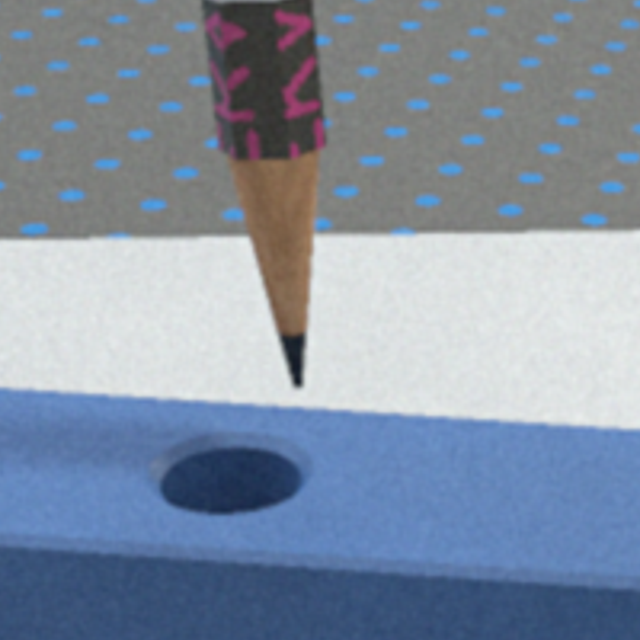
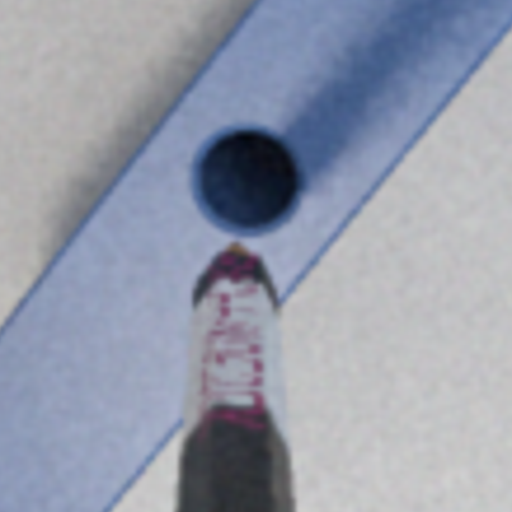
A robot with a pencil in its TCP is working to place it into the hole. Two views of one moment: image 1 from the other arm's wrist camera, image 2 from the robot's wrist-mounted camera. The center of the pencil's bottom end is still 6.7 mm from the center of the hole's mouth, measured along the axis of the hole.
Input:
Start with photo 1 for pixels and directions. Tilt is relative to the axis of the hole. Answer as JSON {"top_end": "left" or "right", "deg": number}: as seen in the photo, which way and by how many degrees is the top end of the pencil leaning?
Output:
{"top_end": "left", "deg": 3}

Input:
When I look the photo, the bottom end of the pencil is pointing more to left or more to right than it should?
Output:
right

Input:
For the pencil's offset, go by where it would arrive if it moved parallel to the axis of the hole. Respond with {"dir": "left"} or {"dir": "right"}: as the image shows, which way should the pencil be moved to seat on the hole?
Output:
{"dir": "left"}

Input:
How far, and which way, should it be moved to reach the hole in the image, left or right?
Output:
6.2 mm left

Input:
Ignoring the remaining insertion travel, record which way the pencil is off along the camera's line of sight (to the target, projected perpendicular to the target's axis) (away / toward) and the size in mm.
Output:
Away, 2.3 mm

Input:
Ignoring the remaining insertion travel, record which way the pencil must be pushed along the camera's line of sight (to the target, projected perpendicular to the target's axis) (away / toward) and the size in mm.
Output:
Toward, 2.3 mm

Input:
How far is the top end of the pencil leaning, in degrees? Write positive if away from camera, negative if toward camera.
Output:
+8°
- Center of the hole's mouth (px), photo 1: (230, 471)
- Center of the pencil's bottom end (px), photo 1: (298, 387)
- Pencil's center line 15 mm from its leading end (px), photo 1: (280, 221)
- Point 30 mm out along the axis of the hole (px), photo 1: (208, 148)
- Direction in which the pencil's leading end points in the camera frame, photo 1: [0.04, 0.92, 0.38]
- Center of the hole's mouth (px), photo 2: (247, 180)
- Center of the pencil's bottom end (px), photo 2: (235, 244)
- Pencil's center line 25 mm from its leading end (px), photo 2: (235, 295)
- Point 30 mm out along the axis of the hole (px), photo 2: (207, 230)
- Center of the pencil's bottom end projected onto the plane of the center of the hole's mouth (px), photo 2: (244, 232)
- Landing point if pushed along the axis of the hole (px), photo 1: (301, 454)
